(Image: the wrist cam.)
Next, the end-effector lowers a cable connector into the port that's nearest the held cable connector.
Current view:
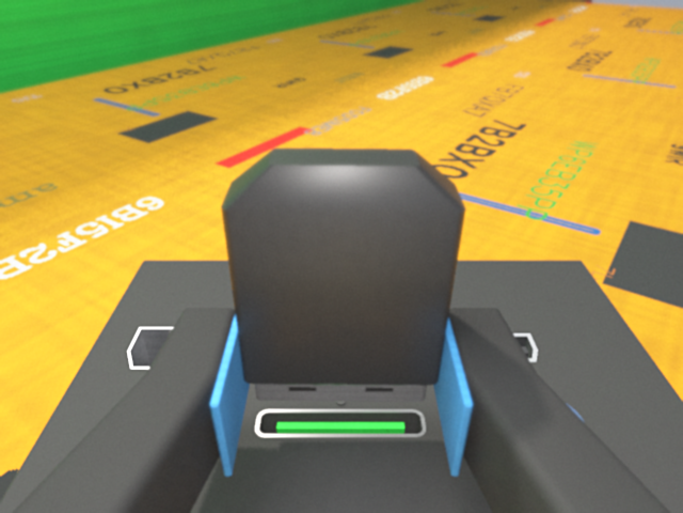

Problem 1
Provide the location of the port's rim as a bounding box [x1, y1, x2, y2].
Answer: [257, 412, 423, 434]

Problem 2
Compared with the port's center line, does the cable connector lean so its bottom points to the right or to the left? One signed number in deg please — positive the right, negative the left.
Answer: -1

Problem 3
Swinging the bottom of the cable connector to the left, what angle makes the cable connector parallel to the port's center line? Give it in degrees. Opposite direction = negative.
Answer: -1

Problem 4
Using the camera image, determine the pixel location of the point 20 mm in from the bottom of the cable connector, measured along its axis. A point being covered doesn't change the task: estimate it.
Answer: (341, 311)

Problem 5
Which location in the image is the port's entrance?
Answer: (340, 423)

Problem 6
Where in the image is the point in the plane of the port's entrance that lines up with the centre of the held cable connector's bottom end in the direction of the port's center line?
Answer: (340, 423)

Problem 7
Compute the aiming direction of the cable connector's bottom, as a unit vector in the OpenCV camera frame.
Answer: [-0.01, 0.84, 0.54]

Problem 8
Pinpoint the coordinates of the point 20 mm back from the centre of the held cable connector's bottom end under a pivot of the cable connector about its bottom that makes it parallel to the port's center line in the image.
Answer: (340, 311)

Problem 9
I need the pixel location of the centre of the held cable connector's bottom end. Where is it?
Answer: (340, 392)

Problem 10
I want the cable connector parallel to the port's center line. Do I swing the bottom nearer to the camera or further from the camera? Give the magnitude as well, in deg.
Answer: 0°

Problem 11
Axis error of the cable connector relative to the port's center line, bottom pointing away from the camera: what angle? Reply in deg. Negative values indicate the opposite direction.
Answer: 0

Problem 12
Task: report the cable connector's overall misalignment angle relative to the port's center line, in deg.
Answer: 1°
